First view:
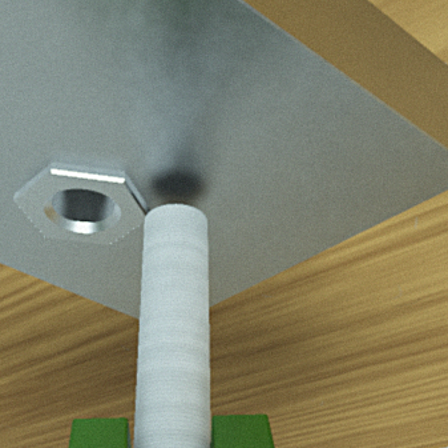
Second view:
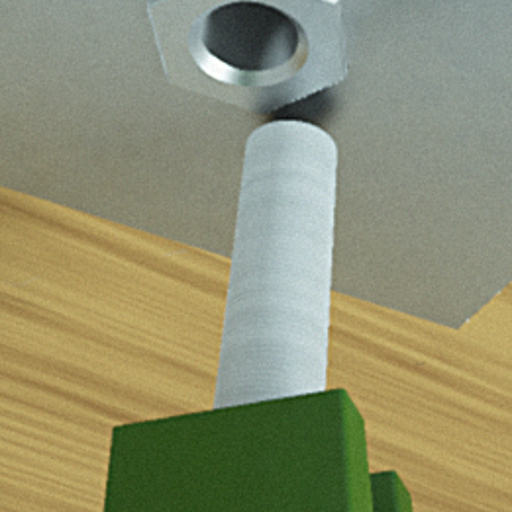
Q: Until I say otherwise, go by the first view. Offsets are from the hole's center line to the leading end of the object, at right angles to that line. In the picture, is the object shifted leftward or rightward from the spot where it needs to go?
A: It's shifted rightward.
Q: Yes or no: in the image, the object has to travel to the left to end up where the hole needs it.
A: Yes
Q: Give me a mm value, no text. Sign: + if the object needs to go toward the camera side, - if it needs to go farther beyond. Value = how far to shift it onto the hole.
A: -2
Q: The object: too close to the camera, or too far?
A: Too close
